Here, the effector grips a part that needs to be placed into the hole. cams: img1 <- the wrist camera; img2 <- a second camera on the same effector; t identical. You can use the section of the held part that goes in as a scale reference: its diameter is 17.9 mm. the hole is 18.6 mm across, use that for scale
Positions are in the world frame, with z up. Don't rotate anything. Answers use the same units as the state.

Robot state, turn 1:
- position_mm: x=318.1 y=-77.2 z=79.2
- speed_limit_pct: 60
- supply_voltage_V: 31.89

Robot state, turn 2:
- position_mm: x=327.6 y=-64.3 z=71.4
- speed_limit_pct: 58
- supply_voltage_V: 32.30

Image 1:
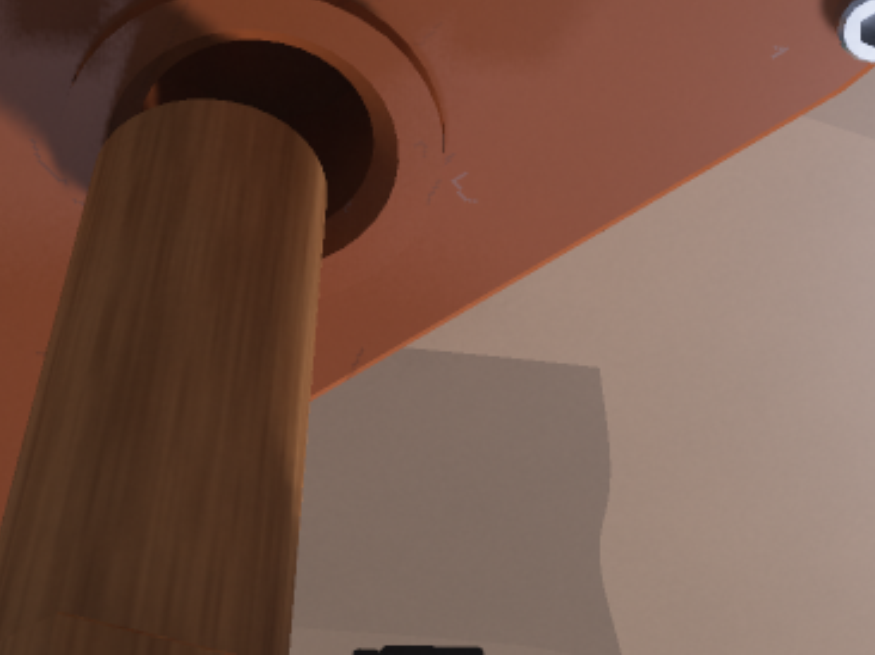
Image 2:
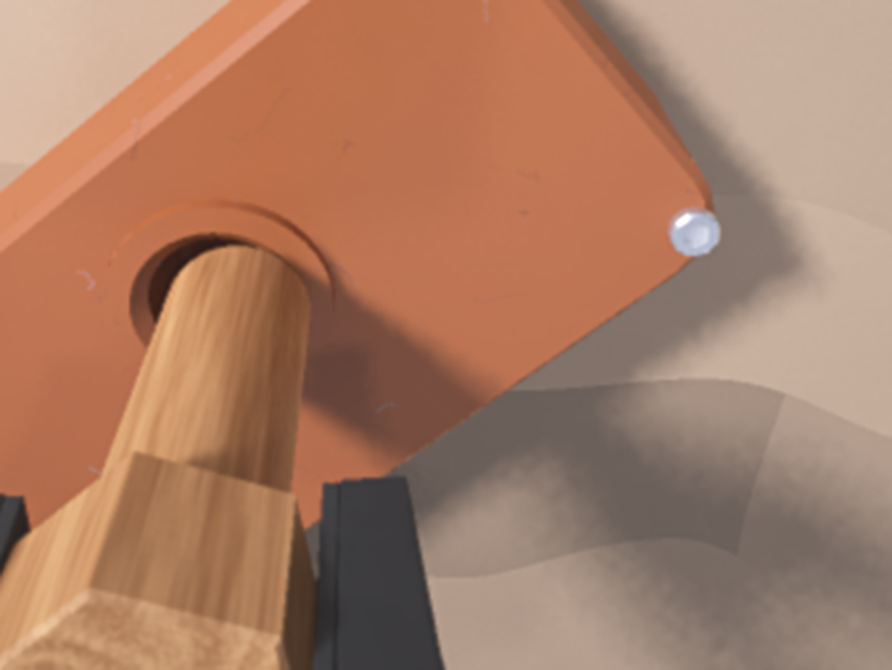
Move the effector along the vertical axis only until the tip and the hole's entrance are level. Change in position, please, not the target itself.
x=0.0 y=0.0 z=-2.8

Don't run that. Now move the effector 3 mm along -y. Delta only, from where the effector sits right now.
x=0.0 y=-3.0 z=0.0
